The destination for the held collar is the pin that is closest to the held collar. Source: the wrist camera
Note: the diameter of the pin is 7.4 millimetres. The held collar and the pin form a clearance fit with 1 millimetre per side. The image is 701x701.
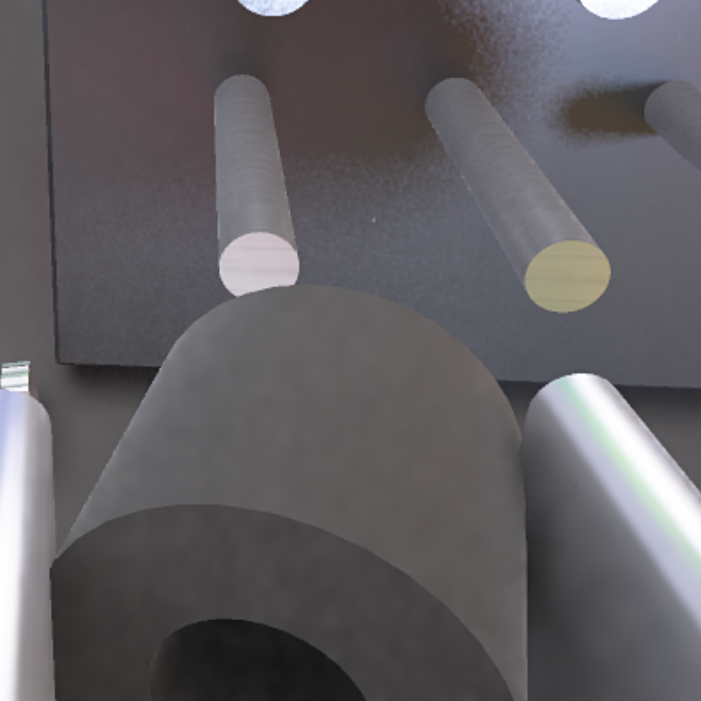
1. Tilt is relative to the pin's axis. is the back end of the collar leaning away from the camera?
no
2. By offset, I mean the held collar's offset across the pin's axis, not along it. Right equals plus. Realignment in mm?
-3.1 mm
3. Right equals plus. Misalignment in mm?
3.1 mm
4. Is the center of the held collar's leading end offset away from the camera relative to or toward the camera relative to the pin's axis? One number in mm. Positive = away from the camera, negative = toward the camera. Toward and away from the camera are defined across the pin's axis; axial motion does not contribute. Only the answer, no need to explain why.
-9.1
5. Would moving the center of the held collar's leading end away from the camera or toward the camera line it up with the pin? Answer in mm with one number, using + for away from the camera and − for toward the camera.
9.1
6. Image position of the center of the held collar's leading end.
(328, 444)
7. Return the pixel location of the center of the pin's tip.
(259, 267)
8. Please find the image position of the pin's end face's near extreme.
(254, 232)
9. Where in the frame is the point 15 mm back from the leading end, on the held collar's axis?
(274, 650)
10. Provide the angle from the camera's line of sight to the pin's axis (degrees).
29°
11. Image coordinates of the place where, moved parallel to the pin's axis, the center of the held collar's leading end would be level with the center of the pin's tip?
(281, 174)
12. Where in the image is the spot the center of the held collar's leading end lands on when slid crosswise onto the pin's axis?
(290, 573)
